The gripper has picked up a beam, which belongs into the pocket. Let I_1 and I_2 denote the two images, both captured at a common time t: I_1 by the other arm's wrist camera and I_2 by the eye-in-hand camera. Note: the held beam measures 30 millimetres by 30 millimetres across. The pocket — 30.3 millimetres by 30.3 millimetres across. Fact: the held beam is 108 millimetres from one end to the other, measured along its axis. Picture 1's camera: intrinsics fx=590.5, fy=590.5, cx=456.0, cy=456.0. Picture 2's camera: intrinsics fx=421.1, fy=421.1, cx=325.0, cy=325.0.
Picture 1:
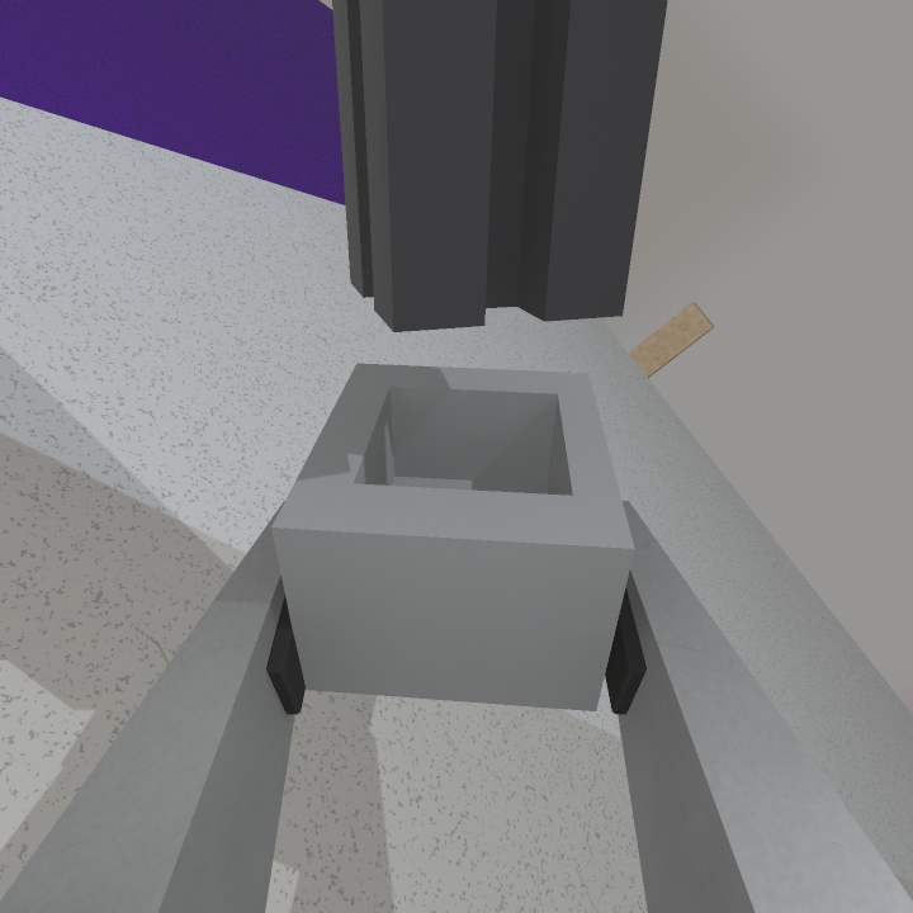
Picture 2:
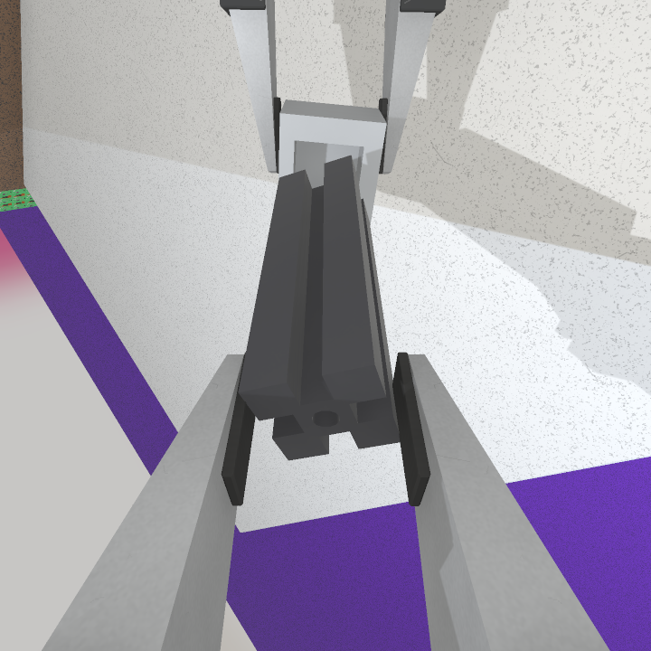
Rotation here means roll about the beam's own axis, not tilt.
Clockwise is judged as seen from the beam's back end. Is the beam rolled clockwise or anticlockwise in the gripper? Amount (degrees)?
18° anticlockwise

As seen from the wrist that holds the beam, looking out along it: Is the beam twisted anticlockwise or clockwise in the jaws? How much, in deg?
18° anticlockwise

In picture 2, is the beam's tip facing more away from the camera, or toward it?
away

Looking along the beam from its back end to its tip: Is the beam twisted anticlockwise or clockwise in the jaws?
anticlockwise

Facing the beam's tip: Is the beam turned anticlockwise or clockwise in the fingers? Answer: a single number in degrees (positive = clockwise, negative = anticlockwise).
18
